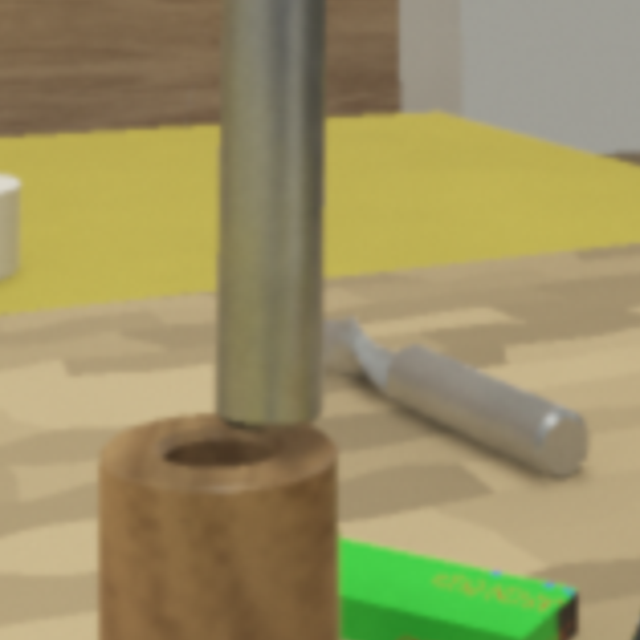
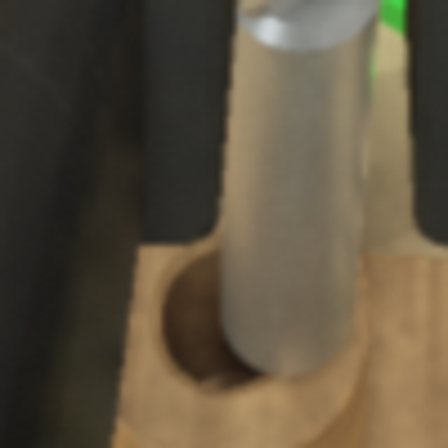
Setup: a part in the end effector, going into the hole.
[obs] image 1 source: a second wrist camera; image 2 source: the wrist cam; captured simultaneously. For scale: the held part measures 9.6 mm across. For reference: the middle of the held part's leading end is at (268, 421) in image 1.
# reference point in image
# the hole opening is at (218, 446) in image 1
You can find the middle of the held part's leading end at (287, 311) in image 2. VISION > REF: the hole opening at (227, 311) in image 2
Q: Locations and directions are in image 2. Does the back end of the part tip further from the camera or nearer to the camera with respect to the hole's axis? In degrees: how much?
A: Further, 3 degrees
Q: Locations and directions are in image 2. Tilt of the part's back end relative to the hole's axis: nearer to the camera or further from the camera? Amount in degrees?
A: Further, 3 degrees
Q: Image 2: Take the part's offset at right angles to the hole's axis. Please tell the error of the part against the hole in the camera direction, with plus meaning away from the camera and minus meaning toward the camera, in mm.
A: -1.3 mm
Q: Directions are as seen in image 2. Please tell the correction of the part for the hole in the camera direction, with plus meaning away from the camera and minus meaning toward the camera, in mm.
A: +1.3 mm
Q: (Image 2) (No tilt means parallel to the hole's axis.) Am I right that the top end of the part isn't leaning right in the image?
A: No
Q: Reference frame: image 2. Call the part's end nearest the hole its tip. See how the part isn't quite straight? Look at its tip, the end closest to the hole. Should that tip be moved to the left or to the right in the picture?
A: Right
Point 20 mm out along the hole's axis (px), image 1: (217, 215)
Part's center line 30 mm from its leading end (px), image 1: (273, 73)
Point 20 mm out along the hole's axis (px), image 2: (221, 178)
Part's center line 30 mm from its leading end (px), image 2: (298, 77)
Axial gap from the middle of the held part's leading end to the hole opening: 2.4 mm
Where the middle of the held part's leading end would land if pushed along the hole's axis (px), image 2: (287, 326)
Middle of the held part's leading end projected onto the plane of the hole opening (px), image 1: (268, 449)
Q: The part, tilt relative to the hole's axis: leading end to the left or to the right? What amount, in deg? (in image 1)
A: Left, 1 degree
